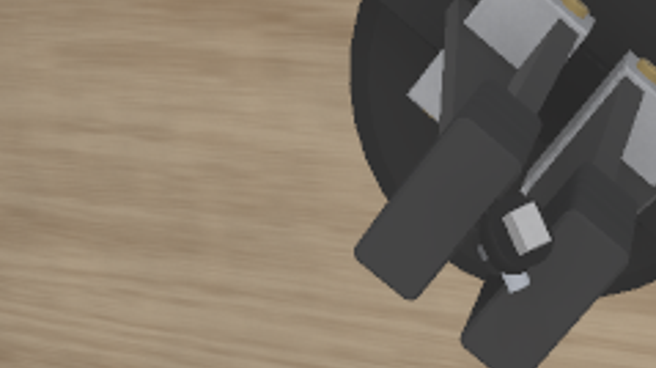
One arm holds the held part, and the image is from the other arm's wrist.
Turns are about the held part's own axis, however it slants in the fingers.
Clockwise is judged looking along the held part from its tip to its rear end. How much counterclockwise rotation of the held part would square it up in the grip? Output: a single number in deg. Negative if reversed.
26
